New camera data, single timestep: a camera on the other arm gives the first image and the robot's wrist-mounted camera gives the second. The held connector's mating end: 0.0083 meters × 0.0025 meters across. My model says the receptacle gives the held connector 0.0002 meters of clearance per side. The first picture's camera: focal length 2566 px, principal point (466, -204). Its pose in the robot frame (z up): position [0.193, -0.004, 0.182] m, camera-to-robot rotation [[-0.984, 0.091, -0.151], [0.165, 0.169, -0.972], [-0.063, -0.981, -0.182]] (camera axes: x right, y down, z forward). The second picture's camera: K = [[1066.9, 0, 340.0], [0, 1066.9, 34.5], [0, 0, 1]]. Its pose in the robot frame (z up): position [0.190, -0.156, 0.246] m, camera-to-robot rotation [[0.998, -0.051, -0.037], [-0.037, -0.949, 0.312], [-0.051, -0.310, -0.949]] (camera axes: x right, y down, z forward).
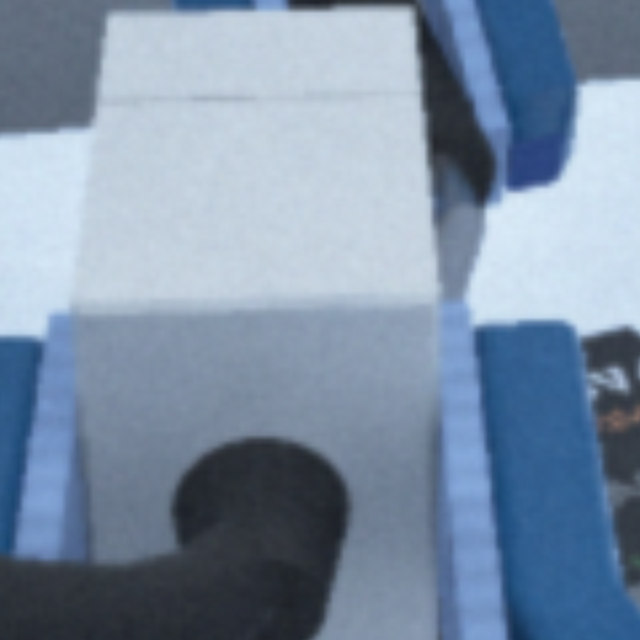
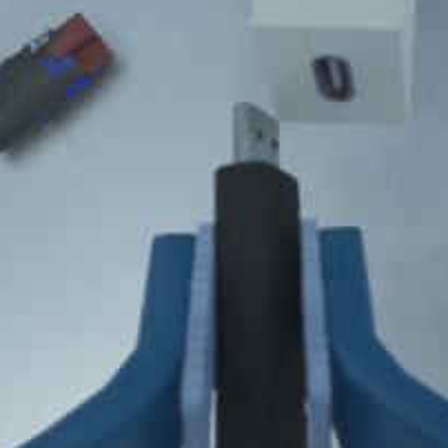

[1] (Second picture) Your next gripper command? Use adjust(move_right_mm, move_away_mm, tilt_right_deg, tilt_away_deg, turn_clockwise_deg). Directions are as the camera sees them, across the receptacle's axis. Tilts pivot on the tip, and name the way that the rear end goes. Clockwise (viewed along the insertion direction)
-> adjust(7.8, -7.8, -9, -7, 17)
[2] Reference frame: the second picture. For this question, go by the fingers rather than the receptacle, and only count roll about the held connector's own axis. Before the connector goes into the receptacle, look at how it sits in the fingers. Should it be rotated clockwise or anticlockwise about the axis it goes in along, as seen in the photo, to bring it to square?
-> It should be rotated clockwise.
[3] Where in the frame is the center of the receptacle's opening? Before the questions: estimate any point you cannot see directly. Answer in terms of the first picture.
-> (265, 192)
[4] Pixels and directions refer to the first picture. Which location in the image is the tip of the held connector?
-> (447, 280)
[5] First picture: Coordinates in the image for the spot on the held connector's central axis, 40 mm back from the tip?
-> (337, 14)
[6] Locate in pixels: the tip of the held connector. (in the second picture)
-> (256, 112)
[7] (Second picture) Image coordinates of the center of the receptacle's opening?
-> (334, 79)
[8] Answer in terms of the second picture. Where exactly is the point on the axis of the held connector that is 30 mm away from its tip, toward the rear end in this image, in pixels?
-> (261, 401)
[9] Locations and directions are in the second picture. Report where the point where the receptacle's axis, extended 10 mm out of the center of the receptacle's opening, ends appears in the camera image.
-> (325, 167)
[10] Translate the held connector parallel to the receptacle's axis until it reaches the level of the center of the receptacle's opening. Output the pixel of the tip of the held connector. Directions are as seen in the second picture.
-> (257, 104)
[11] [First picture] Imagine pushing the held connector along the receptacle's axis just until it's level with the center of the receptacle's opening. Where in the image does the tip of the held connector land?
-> (449, 292)
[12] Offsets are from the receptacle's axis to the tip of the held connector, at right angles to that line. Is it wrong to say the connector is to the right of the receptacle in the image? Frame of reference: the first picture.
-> No
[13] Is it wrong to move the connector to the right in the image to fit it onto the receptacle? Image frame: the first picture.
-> Yes
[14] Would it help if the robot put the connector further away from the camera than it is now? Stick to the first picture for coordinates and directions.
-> No
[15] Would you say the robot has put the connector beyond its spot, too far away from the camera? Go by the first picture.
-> Yes
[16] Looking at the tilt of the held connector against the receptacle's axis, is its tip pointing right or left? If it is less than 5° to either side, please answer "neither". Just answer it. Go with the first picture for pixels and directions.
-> right
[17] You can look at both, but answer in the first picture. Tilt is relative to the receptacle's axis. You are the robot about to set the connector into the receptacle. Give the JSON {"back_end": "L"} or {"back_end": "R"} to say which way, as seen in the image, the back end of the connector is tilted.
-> {"back_end": "L"}
